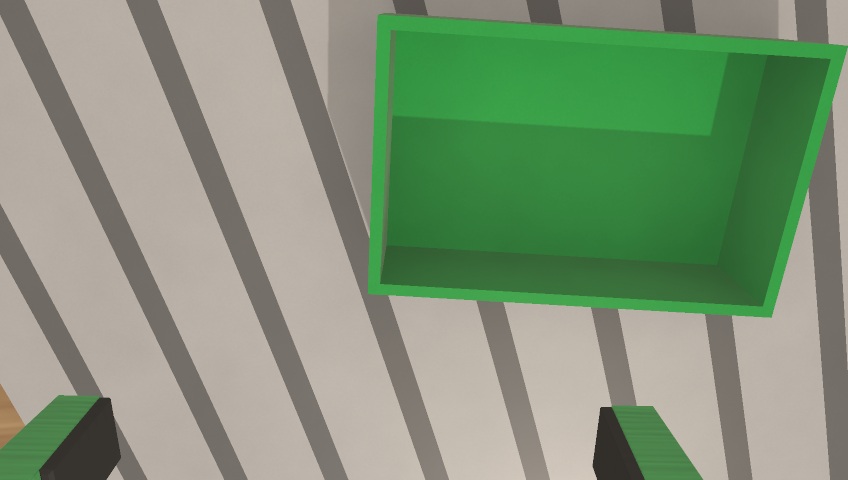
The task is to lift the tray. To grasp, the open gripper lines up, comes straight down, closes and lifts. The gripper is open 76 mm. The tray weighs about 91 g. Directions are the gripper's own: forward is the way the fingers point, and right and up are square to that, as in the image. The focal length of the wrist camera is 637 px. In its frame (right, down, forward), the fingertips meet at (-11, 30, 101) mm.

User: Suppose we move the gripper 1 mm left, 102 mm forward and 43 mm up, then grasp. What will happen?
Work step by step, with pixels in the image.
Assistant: Open fingertips: (254, 78) and (520, 83)
Their height above the table: 49 mm
Way in: clear.
Between the pads: nothing. They close 9 mm short of it.
Answer: The fingers miss it, and close on air.
